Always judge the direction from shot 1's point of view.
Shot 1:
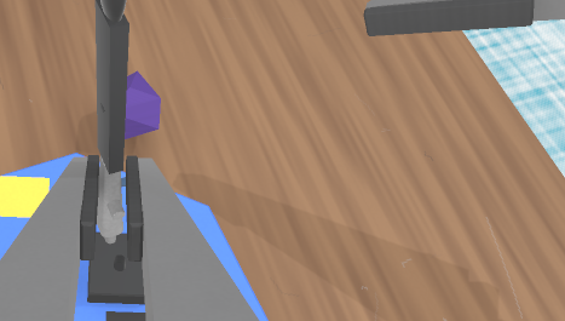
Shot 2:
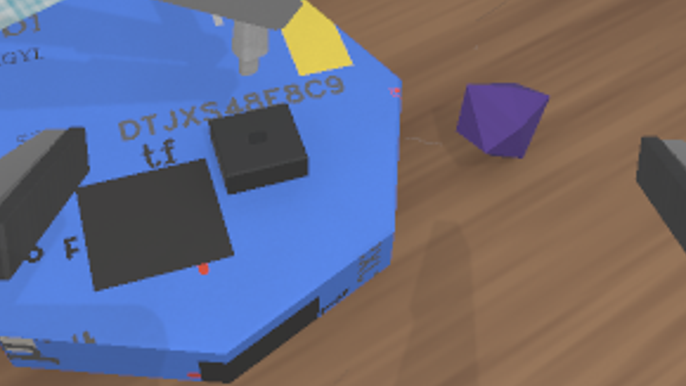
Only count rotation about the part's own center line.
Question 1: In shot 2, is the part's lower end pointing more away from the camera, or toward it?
Away
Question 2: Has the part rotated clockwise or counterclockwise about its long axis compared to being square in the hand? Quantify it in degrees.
Counterclockwise, 20°
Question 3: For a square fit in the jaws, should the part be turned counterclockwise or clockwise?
Clockwise
